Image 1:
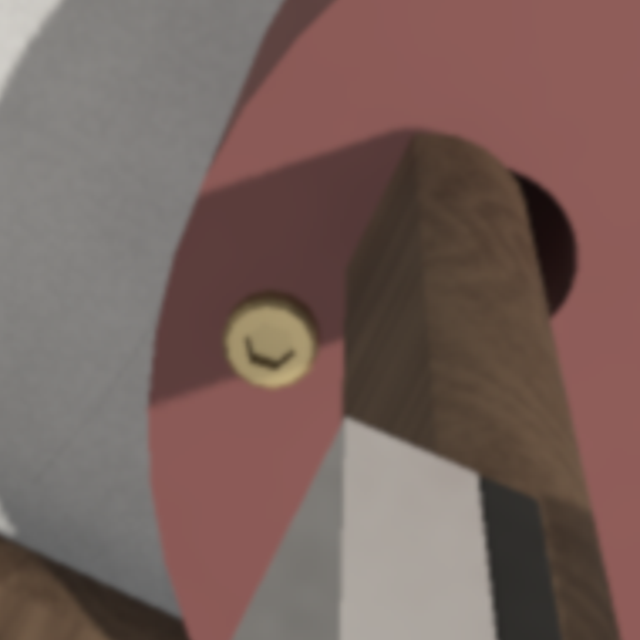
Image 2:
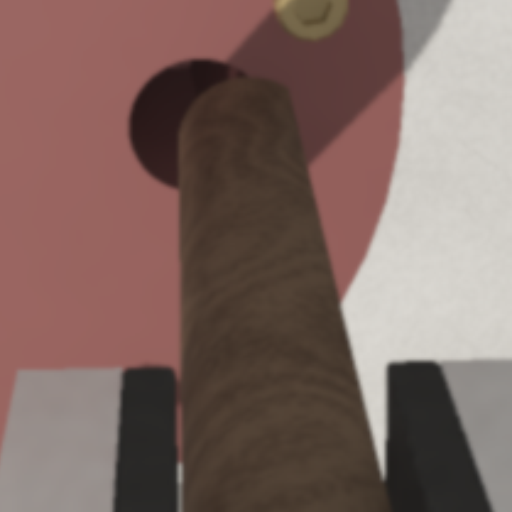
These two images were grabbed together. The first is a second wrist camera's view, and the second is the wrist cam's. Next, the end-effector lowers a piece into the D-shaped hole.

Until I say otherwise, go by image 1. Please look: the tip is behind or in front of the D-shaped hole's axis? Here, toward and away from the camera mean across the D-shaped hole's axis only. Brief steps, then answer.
Image 1: tip at (429, 223), D-shaped hole at (480, 256)
Image 2: tip at (248, 143), D-shaped hole at (199, 126)
Let g be the gap along the axis, d the offset away from image 1's camera, and s the offset to the right in image 1
s ≈ -3.3 mm
In image 1 it looks -2.1 mm out along the axis: 0.38 g + 0.92 d + 0.03 s = -2.1
In image 2 it looks 2.3 mm out along the axis: 0.38 g - 0.9 d + 0.24 s = 2.3
Solving: g = 1.5 mm, d = -2.8 mm
Final answer: in front
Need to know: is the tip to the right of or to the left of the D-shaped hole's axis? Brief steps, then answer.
Tip at (429, 223), D-shaped hole at (480, 256)
Gap along the axis ≈ 1.7 mm
Pushed straight in, it lands at (429, 214)
Its miss has a component of 51.4 px to the left
Scale that way ≈ 15.47 px/mm
Offset = 51.4 / 15.47 = 3.3 mm
Final answer: left
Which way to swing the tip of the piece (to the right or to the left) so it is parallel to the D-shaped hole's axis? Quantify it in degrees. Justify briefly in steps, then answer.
Tip at (429, 223)
20 mm back along its center line: (441, 371)
If it were straight, that would be at (421, 363)
The difference has a component of 21.0 px to the right
At about 18.92 px/mm, that's 21.0 / 18.92 = 1.1 mm
Its rear end leans asin(1.1 / 20) = 3° that way, so its tip points to the left
Final answer: right, 3°
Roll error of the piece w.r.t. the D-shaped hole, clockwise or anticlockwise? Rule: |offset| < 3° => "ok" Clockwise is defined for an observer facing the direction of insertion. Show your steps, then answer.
Across its tip, its midline runs from (360, 193) to (497, 254)
Matched to the D-shaped hole, that would run from (378, 170) to (479, 276)
So it's rolled about 23° anticlockwise
Final answer: anticlockwise
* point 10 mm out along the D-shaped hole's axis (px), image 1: (481, 321)
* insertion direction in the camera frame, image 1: [0.06, -0.21, 0.97]
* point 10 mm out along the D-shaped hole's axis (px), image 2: (209, 172)
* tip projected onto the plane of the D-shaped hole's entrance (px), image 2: (246, 136)
